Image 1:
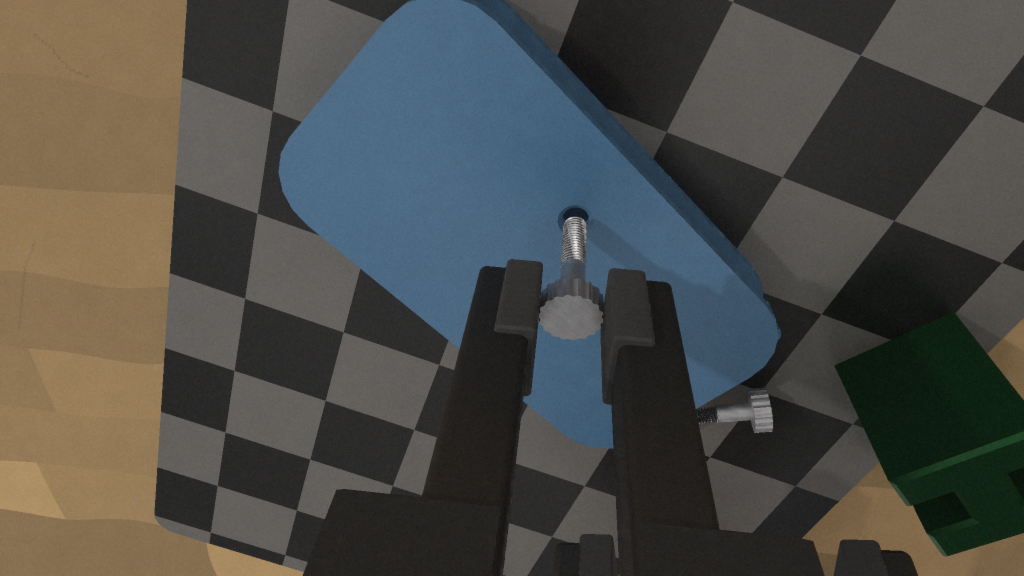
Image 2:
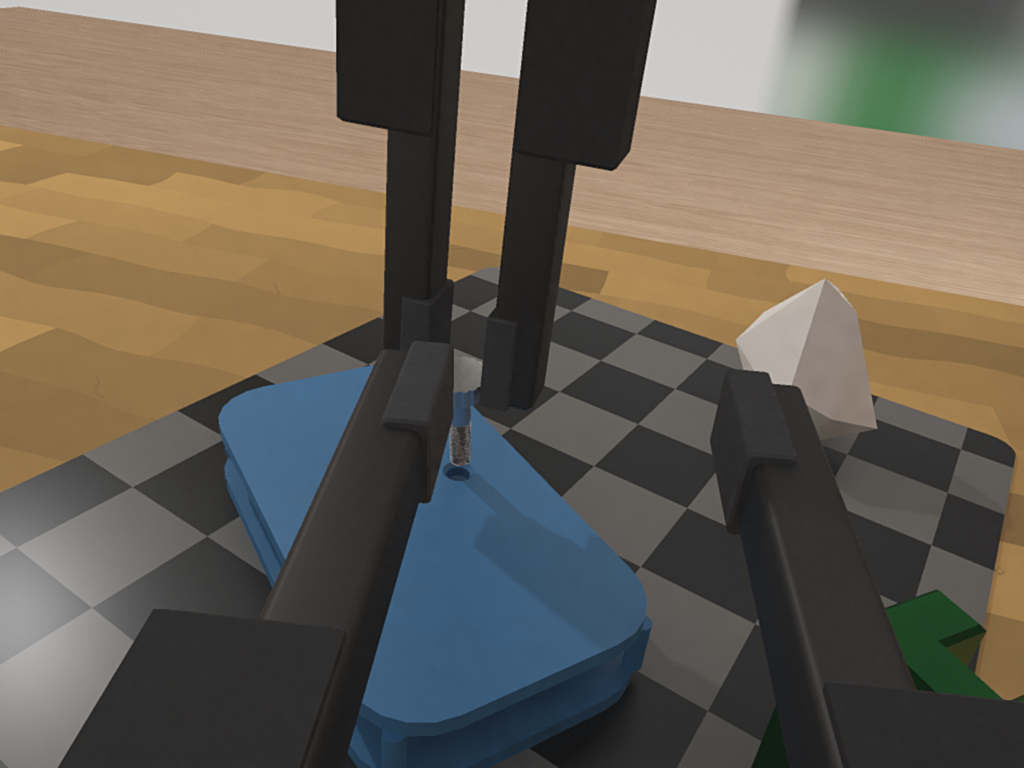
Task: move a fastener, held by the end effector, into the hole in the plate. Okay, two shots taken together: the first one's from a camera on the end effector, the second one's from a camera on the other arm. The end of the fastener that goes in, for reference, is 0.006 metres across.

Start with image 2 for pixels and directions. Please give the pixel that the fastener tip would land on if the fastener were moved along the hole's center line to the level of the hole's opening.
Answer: x=459, y=469
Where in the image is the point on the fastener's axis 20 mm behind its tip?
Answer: x=460, y=408
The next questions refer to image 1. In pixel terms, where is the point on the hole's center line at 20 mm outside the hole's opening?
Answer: x=573, y=260
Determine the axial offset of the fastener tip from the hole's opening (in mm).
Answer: 3.7
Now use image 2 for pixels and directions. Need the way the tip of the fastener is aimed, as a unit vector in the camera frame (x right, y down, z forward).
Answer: [-0.04, 0.75, 0.66]
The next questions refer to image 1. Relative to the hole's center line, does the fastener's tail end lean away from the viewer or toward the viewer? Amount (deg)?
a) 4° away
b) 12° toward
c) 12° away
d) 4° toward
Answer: c
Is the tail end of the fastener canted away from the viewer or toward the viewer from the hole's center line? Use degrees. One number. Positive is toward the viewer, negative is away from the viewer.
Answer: -12
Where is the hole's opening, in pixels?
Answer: x=575, y=221
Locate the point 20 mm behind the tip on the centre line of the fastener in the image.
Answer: x=572, y=279
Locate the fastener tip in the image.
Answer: x=575, y=225
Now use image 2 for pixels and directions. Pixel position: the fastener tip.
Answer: x=460, y=459
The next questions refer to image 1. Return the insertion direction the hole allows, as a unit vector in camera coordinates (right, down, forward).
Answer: [0.11, -0.54, 0.83]
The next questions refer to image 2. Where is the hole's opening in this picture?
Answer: x=458, y=471
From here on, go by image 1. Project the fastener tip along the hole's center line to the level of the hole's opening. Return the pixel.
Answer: x=575, y=218
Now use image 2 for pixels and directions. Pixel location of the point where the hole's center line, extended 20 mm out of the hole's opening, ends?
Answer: x=462, y=412
